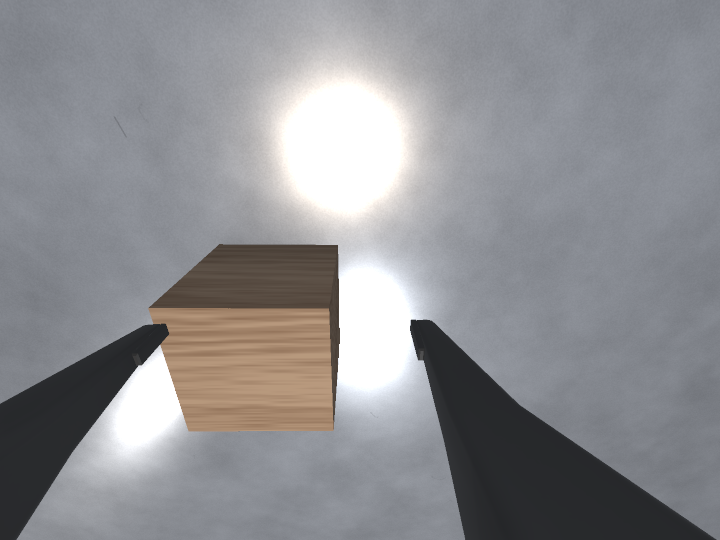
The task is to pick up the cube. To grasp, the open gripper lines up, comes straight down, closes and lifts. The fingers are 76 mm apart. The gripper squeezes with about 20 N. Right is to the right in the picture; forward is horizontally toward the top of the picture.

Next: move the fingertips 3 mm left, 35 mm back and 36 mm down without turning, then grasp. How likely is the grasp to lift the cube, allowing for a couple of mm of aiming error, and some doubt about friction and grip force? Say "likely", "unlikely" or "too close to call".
unlikely

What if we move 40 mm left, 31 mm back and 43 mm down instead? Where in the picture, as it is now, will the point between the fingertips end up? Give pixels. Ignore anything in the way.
(228, 327)

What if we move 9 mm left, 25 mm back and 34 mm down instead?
(288, 327)

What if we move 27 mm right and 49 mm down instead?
(368, 262)

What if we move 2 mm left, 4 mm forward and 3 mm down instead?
(282, 311)

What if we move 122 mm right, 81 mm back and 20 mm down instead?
(564, 437)

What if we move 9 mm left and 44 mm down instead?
(288, 267)

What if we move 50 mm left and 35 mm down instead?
(185, 277)

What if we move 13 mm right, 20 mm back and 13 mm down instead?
(334, 349)
